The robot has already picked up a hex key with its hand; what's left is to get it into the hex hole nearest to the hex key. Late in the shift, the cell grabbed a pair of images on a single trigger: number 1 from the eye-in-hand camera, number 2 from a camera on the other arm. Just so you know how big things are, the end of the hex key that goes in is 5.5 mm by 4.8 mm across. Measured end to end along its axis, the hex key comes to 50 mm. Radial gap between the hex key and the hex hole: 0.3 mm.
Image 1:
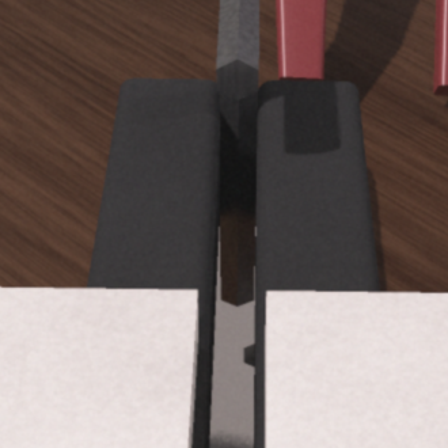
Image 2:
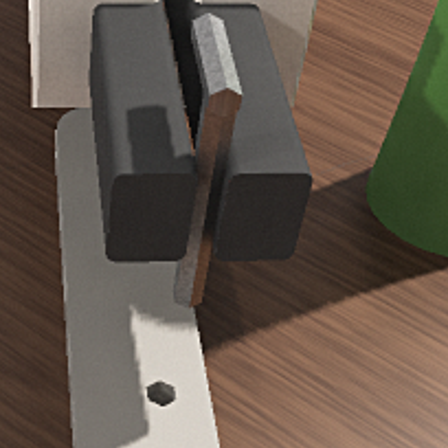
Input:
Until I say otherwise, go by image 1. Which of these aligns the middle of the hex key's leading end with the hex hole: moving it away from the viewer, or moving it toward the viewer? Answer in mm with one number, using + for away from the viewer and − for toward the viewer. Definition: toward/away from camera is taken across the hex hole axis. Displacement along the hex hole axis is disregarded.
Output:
6
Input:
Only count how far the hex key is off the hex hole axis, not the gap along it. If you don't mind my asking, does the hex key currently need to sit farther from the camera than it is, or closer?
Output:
farther
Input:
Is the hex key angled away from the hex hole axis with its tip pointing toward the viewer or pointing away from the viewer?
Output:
toward
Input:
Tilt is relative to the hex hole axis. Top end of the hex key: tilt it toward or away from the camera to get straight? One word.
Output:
toward
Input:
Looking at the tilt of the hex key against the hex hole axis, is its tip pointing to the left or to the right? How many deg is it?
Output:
left, 1 deg
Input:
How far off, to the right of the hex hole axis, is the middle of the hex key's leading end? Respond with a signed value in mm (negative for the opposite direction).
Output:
-3
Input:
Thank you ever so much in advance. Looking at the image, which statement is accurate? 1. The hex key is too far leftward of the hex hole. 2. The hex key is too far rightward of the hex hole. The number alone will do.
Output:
1
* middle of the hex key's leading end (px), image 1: (237, 295)
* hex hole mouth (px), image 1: (260, 355)
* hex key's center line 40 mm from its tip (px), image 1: (239, 55)
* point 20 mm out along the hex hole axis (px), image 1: (261, 259)
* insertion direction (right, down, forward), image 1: [-0.01, 0.81, 0.58]
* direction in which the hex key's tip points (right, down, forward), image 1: [-0.02, 0.84, 0.55]
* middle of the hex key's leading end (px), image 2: (186, 297)
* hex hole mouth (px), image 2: (161, 393)
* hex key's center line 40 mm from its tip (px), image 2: (216, 125)
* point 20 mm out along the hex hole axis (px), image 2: (173, 320)
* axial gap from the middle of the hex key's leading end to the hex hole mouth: 19 mm
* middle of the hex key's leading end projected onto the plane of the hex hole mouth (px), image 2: (174, 366)
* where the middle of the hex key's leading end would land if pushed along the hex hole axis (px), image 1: (238, 386)
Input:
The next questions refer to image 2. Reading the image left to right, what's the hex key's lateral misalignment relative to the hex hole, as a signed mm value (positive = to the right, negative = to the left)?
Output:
+2 mm
